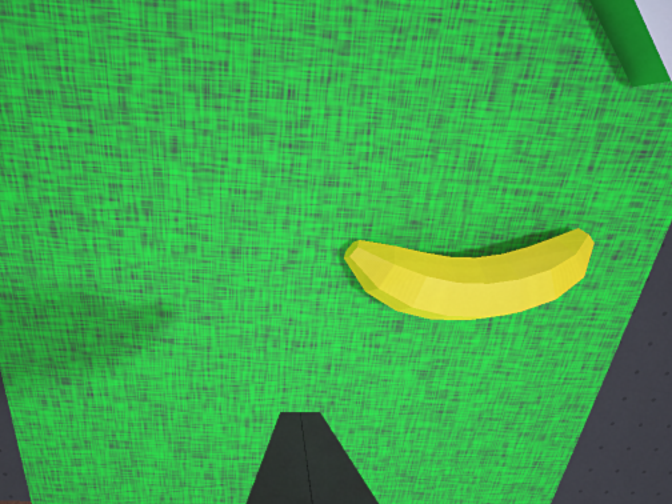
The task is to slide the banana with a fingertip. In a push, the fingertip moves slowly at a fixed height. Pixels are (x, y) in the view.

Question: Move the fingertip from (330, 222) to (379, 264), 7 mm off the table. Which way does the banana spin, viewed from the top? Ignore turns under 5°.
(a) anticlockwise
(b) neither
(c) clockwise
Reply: a
